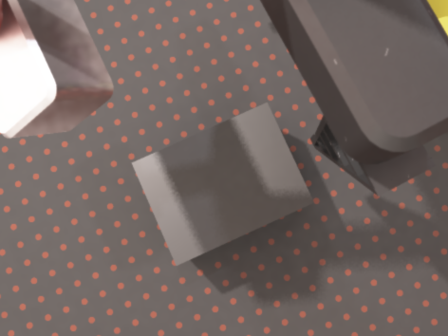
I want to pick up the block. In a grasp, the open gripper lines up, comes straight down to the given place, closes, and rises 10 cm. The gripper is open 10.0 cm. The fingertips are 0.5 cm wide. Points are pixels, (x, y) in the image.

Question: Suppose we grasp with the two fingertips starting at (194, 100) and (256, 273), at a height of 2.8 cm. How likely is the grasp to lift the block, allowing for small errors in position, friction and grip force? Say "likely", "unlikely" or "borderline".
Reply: likely
